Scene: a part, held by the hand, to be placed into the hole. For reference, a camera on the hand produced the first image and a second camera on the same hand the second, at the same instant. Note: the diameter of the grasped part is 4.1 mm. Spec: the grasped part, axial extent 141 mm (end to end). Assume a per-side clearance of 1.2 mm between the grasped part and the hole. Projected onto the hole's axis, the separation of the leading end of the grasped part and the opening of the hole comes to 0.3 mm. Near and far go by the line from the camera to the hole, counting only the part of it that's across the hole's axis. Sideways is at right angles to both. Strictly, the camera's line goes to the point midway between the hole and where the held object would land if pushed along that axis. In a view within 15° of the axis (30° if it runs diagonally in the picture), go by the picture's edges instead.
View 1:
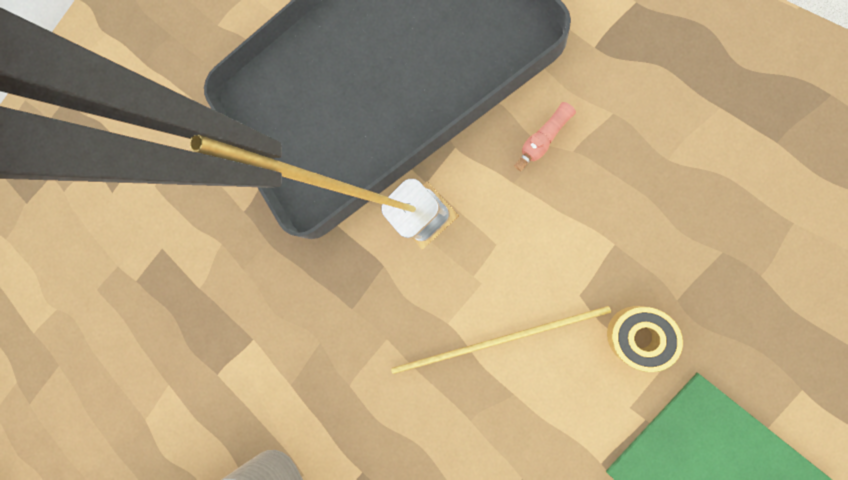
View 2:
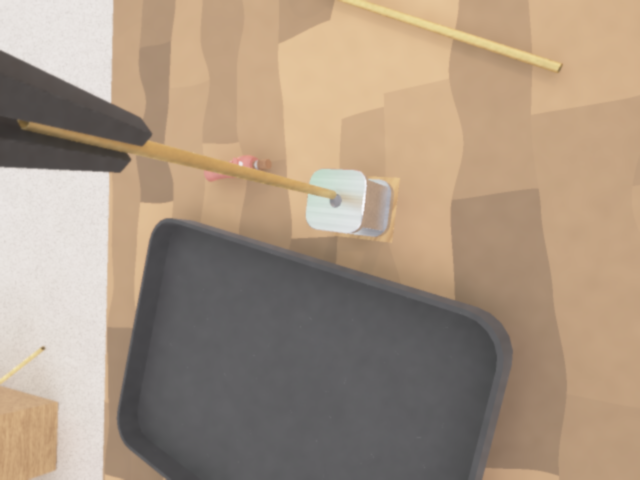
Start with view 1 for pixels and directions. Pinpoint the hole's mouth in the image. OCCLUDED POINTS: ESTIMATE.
(407, 208)
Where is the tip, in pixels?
(412, 209)
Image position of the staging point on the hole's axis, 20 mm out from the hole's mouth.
(396, 202)
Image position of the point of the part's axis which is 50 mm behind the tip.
(373, 197)
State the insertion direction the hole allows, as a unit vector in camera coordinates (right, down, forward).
[0.28, 0.07, 0.96]
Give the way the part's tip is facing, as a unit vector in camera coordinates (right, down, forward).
[0.34, 0.03, 0.94]
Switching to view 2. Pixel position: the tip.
(332, 194)
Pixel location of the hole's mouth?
(335, 200)
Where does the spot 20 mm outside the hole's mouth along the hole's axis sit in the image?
(313, 195)
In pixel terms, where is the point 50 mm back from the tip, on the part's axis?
(275, 180)
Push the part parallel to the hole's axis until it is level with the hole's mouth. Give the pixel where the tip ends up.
(332, 194)
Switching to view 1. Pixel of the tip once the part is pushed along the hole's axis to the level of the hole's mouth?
(412, 209)
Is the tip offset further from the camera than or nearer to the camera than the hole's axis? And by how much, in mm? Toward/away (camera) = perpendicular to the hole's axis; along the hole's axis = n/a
Nearer, 3.1 mm
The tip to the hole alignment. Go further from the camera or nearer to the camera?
Further
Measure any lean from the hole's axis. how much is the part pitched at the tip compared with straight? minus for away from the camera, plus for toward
+3°
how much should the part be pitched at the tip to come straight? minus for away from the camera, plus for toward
-3°
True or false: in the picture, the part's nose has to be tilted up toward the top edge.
False
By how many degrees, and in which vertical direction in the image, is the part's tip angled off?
3° up
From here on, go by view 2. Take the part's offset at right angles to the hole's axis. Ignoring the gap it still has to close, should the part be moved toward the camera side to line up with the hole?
Yes
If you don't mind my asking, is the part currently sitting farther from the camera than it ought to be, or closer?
farther
